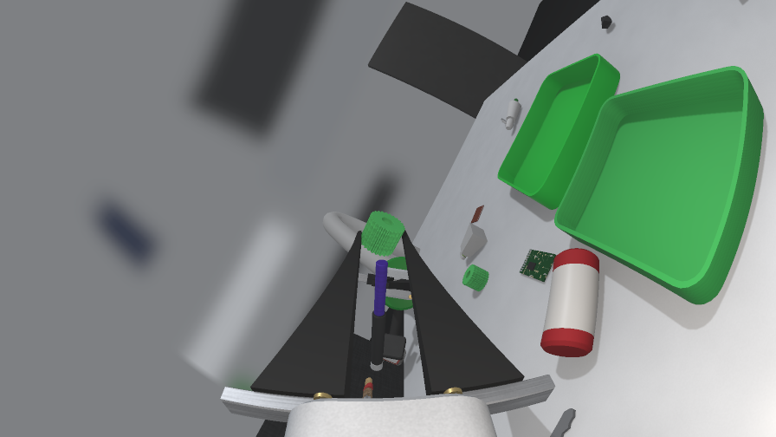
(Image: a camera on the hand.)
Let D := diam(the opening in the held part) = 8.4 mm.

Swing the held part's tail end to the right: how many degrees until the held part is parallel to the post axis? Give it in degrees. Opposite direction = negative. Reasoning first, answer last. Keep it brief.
Leading end at (376, 244)
10 mm back along its center line: (382, 232)
If it were straight, that would be at (377, 230)
The difference has a component of 5.8 px to the right
At about 1.61 px/mm, that's 5.8 / 1.61 = 3.6 mm
Its tail end leans asin(3.6 / 10) = 21° that way, so its leading end points to the left
Answer: -21

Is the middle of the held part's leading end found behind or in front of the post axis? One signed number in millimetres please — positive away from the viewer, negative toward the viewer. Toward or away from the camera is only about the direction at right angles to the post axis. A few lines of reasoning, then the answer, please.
Leading end at (376, 244), post at (381, 262)
Gap along the axis ≈ 14.2 mm
Pushed straight on, it lands at (375, 263)
Its miss has a component of 1.5 px toward the viewer
Scale that way ≈ 0.82 px/mm
Offset = 1.5 / 0.82 = 1.8 mm
Answer: -1.8
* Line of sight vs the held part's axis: 60°
